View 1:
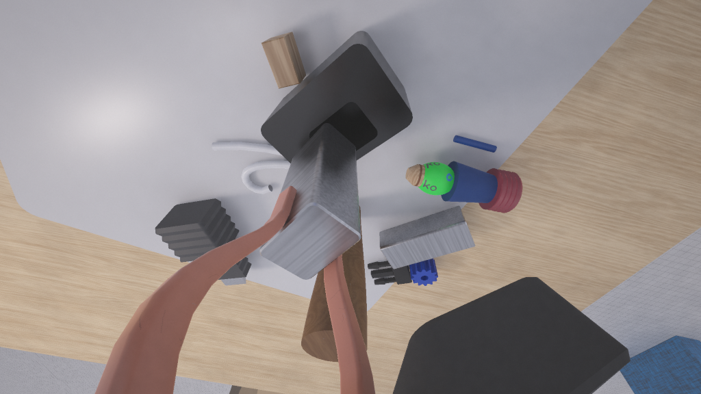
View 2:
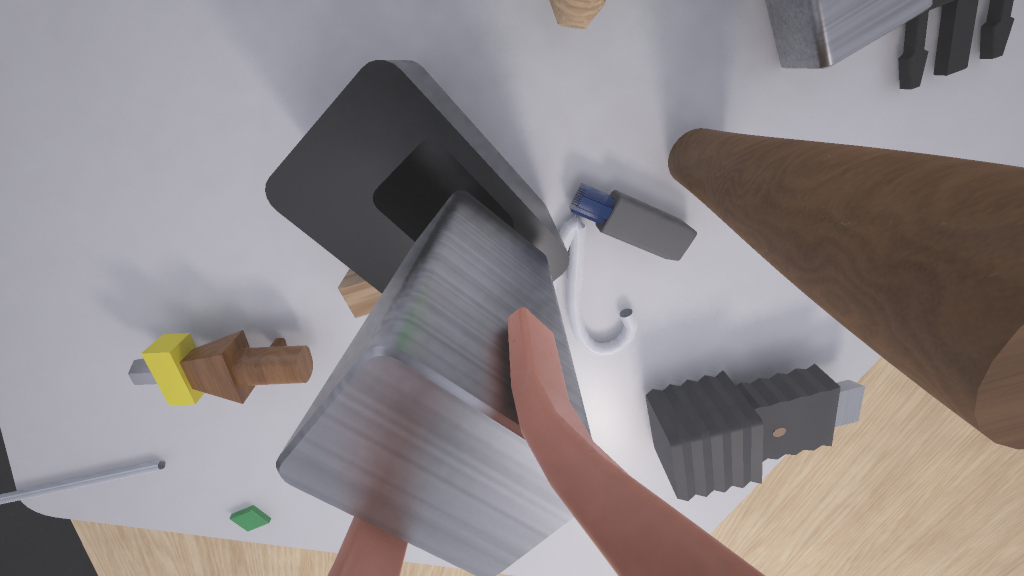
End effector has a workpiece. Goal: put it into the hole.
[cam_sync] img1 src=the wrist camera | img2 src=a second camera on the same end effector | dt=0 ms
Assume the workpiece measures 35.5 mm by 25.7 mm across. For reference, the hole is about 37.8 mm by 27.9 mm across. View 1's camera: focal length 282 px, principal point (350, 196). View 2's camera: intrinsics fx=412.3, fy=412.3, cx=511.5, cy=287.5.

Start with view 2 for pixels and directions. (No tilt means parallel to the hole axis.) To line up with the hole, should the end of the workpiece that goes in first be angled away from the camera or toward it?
toward

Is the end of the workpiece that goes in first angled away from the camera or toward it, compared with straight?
away

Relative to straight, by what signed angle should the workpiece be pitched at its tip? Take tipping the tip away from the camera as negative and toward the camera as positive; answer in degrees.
+3°

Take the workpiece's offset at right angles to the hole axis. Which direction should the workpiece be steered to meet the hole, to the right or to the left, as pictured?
It should be steered to the left.

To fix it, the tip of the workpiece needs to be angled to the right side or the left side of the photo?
It needs to be angled to the left side.

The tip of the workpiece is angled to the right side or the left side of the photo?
It is angled to the right side.

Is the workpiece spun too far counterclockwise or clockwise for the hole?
Counterclockwise

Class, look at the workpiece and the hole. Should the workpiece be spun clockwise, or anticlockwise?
clockwise

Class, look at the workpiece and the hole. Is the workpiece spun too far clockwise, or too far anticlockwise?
anticlockwise

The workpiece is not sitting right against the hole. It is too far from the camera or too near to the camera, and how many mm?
Too far from the camera, by 9.6 mm.

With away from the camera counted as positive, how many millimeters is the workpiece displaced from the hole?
9.6 mm

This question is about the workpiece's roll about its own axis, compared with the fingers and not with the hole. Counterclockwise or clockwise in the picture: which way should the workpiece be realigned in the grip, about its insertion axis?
clockwise
